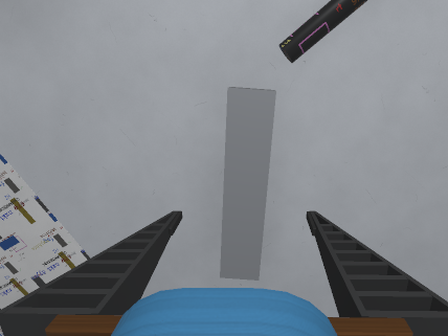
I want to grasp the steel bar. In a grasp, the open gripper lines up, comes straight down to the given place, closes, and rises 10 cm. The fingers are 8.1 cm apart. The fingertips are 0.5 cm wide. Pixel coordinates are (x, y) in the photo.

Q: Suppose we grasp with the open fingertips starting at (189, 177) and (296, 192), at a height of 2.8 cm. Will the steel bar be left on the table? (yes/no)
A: yes
